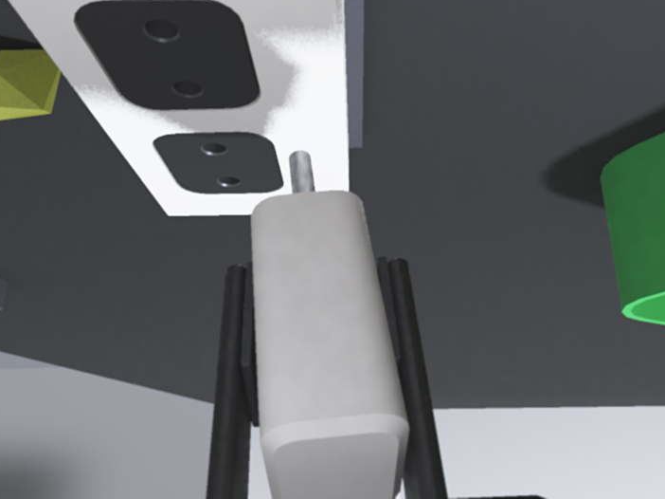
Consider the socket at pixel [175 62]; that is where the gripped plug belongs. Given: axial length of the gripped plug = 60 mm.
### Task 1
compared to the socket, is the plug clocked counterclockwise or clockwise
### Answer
clockwise
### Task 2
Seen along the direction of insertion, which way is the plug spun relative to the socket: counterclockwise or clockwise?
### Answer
It's spun clockwise.
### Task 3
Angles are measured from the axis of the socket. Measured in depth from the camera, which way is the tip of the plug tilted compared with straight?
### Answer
Away from the camera
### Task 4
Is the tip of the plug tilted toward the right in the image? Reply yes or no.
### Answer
no
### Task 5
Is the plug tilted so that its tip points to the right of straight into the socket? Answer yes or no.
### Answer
no
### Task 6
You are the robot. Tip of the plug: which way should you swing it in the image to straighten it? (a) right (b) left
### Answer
a
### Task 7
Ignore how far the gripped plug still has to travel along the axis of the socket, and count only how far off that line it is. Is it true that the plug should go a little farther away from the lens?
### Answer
No
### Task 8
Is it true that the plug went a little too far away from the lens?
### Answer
Yes
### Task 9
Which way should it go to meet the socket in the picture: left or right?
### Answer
Left
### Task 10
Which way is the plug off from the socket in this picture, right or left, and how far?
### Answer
Right, 26 mm
